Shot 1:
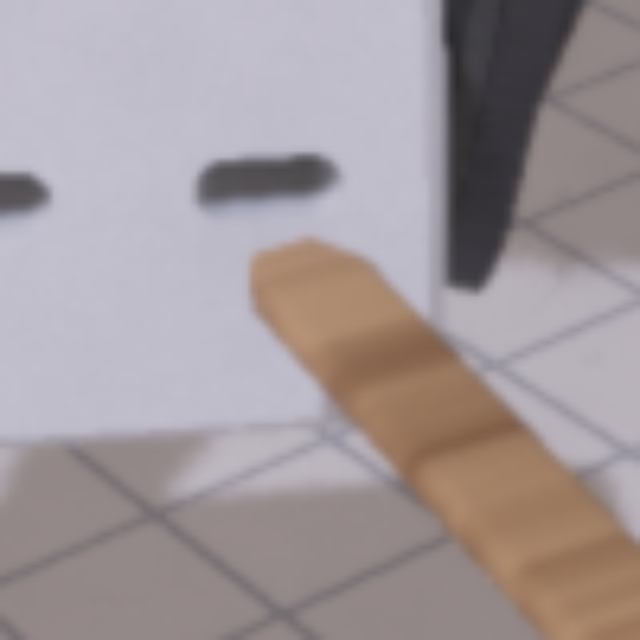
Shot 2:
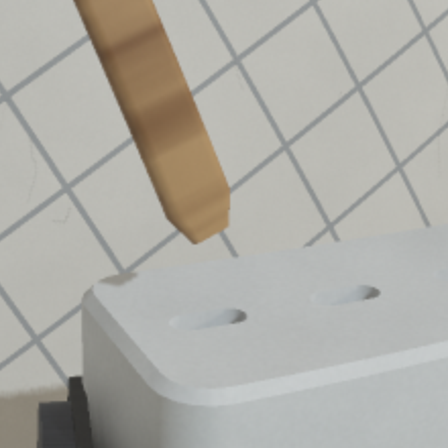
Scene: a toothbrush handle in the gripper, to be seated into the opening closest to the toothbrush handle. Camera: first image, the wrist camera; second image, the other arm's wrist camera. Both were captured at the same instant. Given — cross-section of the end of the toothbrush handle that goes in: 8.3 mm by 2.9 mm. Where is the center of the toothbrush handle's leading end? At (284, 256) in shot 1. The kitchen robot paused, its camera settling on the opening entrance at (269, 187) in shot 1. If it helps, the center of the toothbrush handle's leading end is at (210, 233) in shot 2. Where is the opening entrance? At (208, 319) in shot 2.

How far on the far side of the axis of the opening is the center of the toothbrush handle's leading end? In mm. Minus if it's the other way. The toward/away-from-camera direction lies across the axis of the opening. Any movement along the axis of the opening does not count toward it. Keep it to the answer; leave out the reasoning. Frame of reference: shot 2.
0.2

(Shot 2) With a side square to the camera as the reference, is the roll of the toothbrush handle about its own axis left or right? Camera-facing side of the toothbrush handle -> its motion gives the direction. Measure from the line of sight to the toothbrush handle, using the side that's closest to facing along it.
Right

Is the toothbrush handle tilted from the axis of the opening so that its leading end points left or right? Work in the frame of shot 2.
Right

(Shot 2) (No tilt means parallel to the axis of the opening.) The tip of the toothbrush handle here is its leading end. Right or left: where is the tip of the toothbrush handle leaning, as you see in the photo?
right
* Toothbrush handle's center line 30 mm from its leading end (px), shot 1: (520, 512)
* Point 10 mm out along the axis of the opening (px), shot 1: (282, 248)
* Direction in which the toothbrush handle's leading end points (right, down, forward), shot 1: [-0.43, -0.48, 0.77]
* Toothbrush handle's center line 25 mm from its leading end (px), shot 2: (127, 34)
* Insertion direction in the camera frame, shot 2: [0.03, 0.97, 0.24]
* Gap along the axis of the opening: 10.7 mm
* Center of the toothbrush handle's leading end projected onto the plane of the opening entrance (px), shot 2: (207, 318)
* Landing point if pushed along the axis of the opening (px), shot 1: (269, 191)
